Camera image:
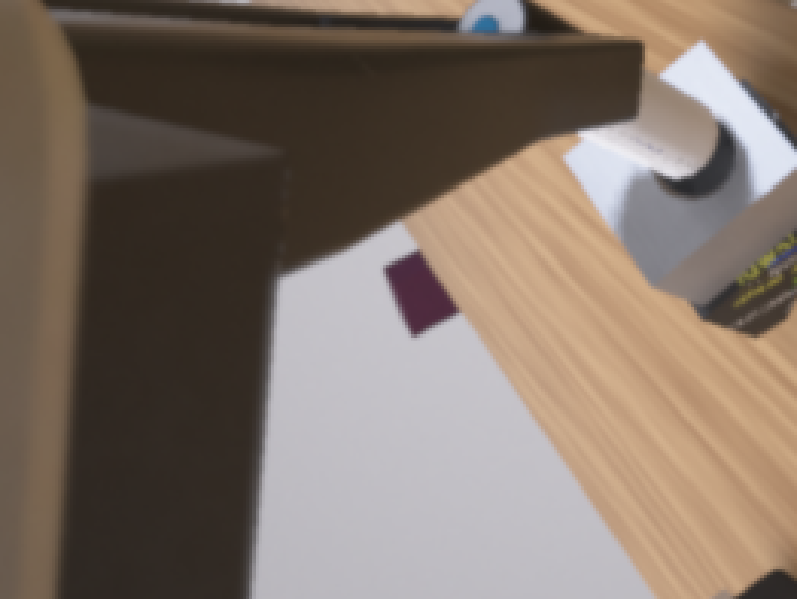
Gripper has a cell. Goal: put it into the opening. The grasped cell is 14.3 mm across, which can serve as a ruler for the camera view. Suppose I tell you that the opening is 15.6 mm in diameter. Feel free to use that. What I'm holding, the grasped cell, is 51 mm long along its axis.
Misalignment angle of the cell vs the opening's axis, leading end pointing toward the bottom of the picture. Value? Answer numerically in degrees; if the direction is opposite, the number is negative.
3
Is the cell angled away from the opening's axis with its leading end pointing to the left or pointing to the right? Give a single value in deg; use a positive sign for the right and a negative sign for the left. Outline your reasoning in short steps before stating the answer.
Leading end at [683, 138]
50 mm back along its center line: [487, 34]
If it were straight, that would be at [560, 35]
The difference has a component of 80.6 px to the left
At about 6.77 px/mm, that's 80.6 / 6.77 = 11.9 mm
Its rear end leans asin(11.9 / 50) = 14° that way, so its leading end points to the right
So: 14
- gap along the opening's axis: 8.1 mm
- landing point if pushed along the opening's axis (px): [697, 150]
